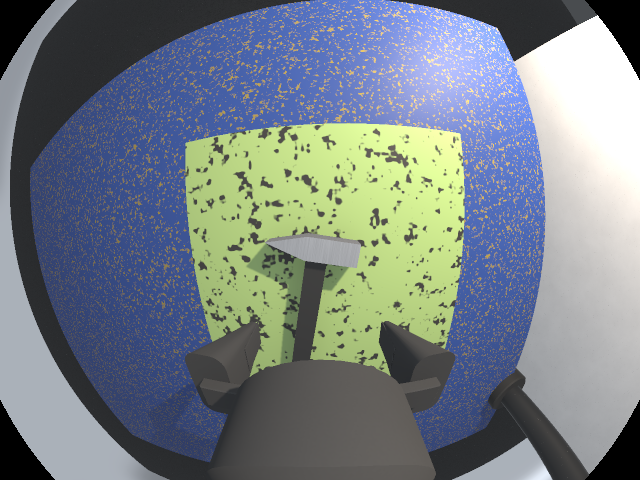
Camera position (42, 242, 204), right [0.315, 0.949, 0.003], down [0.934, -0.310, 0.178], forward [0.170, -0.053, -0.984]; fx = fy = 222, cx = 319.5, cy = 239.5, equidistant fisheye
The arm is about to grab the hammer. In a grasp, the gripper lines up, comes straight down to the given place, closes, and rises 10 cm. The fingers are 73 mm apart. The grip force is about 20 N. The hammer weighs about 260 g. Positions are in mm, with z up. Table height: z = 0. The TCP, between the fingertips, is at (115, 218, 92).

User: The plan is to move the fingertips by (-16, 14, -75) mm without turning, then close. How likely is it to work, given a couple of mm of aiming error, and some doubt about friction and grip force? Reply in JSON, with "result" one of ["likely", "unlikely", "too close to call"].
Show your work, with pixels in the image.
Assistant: Open fingertips: (287, 266) and (369, 266)
Their height above the table: 17 mm
Way in: clear.
The fingers overlap it by 4 mm from their tips.
They meet a corner or a slope.
That's too steep for friction to hold.
Answer: {"result": "unlikely"}
